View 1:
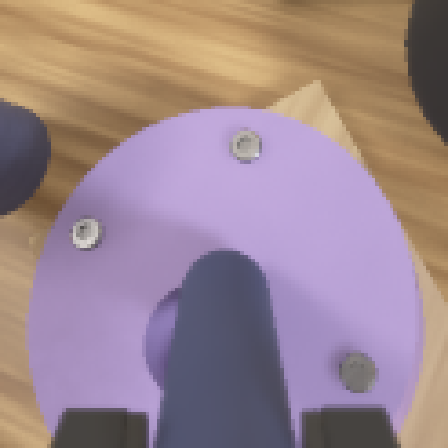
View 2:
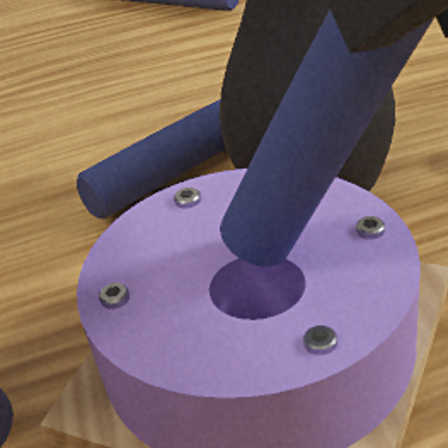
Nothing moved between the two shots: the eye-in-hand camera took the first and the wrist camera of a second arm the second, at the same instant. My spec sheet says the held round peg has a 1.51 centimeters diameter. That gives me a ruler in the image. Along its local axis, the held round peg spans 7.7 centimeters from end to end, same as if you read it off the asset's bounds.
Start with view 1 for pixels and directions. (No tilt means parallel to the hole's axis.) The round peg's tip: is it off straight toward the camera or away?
Away, by 23°.

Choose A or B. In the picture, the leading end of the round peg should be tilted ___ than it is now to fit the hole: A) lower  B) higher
A

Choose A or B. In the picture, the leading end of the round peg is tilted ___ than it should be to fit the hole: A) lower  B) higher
B

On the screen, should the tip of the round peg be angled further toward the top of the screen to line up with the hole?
No

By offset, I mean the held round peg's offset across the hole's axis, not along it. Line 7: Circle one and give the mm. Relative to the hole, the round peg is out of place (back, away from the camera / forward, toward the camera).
Forward, toward the camera, 2.3 mm

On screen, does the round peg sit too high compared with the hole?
Yes
